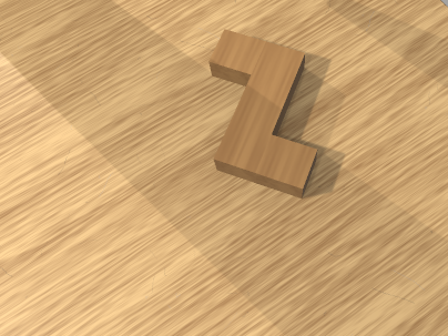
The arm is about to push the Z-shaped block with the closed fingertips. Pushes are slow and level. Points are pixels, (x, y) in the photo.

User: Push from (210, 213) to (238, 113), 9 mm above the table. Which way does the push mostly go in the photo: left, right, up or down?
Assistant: up

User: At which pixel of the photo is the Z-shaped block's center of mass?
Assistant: (261, 110)

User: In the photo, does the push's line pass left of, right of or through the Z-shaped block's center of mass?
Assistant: Left of it

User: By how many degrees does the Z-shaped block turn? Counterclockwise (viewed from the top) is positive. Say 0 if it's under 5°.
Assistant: -21
